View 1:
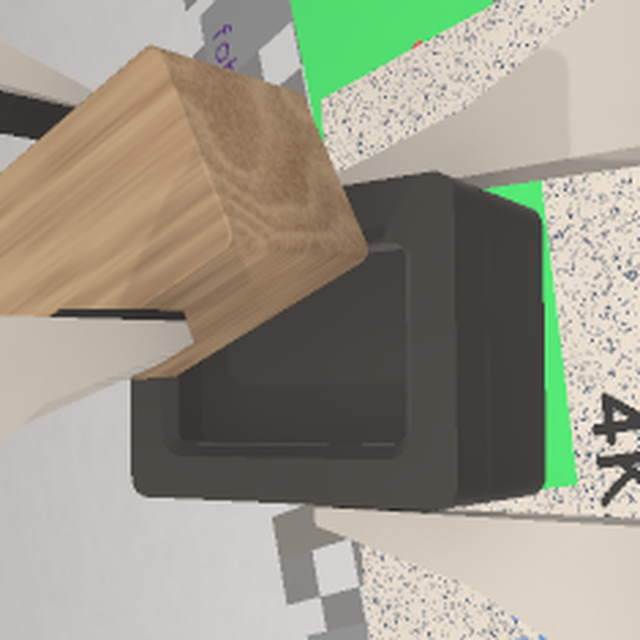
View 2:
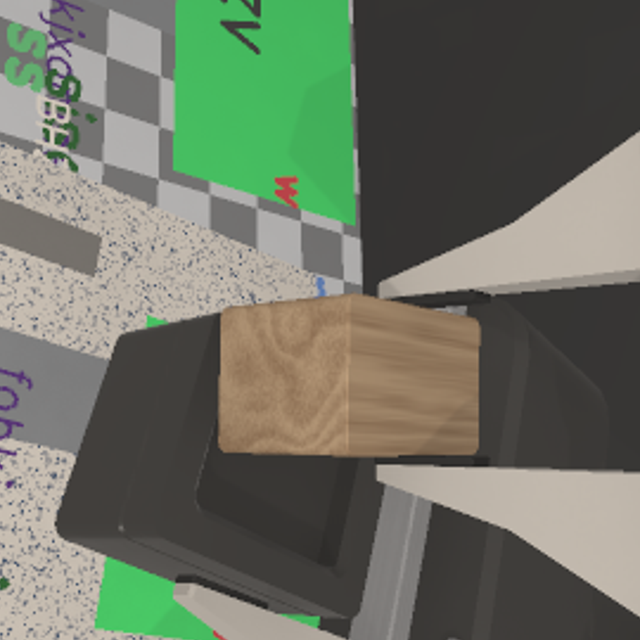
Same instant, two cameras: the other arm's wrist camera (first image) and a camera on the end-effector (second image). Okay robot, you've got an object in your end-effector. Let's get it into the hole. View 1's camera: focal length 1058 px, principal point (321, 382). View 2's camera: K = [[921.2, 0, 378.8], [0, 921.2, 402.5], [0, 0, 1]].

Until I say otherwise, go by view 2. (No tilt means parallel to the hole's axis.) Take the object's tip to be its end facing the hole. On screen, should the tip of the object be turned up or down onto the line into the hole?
down
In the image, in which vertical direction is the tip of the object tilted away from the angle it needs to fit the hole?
Up
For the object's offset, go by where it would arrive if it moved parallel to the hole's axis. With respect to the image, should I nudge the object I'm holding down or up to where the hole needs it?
down
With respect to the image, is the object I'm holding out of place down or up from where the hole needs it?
up
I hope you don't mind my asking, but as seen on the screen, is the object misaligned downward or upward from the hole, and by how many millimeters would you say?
Upward, 13.9 mm
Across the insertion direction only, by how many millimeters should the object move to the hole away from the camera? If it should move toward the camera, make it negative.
-1.2 mm
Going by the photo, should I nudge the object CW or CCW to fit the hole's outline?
Nudge it 23° CW.
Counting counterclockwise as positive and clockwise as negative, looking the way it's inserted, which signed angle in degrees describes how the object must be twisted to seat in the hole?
-23°
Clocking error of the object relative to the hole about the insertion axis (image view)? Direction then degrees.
CCW 23 deg
